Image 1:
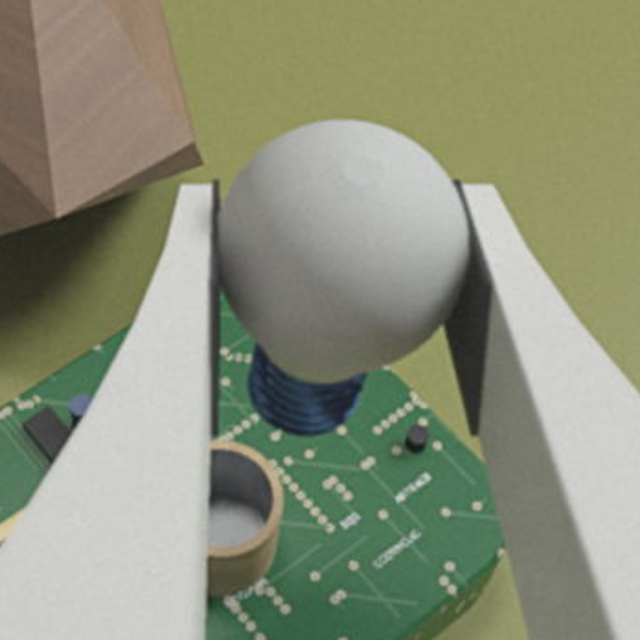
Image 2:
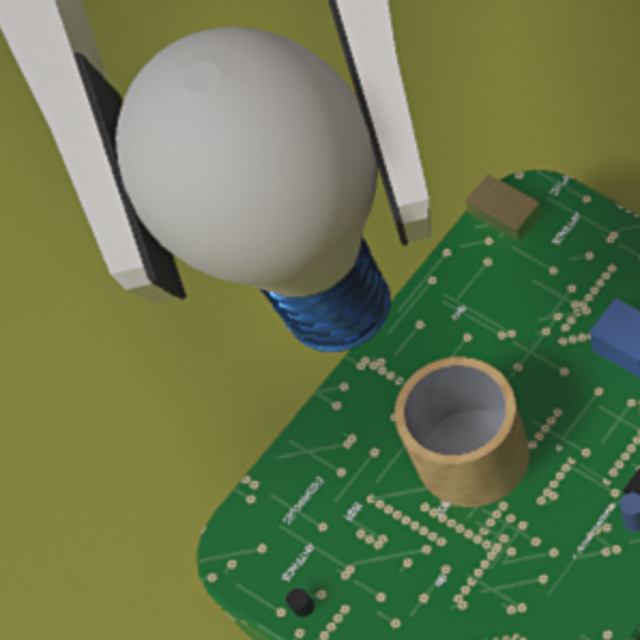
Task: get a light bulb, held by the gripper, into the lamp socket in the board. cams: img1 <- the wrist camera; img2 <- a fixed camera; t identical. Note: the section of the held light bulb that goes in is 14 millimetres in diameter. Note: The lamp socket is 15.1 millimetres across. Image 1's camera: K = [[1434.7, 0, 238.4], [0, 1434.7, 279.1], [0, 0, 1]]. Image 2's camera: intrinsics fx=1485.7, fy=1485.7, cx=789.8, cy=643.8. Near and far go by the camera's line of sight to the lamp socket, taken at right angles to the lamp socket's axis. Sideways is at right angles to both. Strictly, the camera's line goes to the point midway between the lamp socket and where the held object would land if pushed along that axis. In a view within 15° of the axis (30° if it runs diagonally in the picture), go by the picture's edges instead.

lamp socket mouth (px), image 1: (220, 497)
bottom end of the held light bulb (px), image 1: (302, 389)
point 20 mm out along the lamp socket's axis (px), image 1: (225, 430)
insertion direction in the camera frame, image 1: [-0.04, 0.55, 0.83]
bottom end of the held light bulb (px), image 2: (338, 307)
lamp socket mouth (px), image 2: (455, 410)
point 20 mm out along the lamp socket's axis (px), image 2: (427, 338)
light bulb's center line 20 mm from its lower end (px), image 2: (283, 214)
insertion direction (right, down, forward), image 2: [-0.02, 0.33, 0.94]
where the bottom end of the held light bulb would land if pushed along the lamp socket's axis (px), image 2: (395, 425)
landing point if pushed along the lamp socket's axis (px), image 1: (283, 500)

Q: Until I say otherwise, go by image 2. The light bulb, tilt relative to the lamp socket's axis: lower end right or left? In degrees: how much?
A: 3.0° right

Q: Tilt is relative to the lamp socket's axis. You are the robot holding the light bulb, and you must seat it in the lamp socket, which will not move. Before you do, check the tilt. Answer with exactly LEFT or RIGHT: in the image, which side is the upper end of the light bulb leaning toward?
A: LEFT
